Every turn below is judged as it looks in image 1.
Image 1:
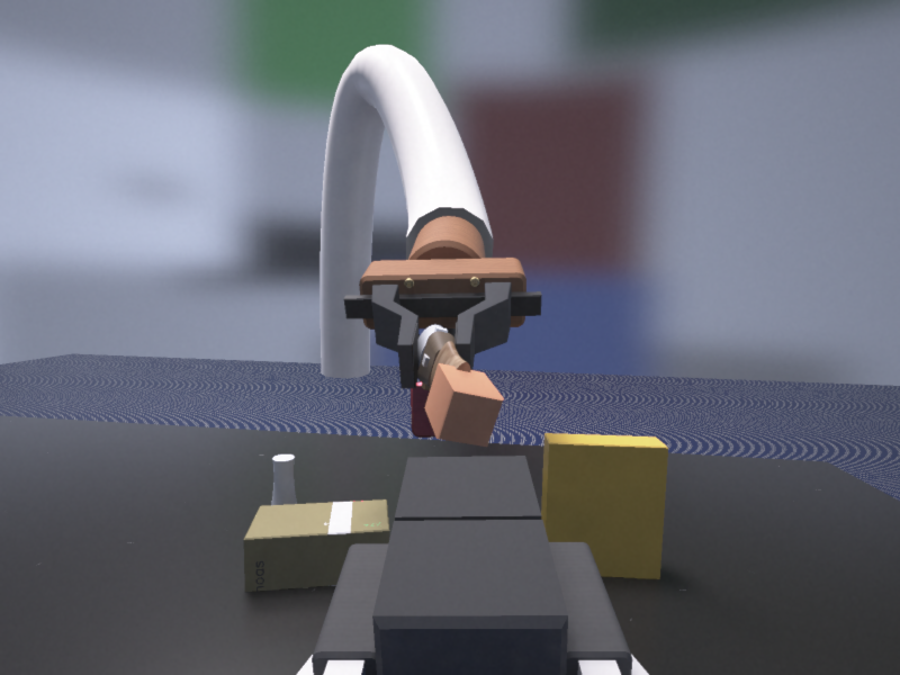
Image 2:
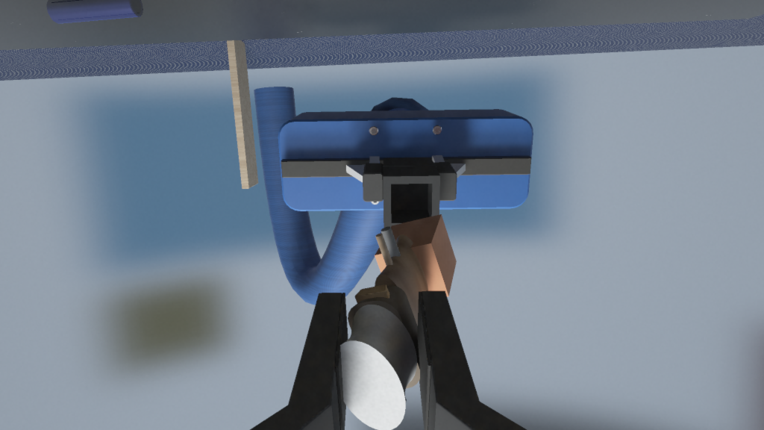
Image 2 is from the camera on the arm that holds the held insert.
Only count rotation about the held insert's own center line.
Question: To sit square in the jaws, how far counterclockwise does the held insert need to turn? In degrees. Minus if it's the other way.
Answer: 19
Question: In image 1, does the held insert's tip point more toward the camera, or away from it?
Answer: toward
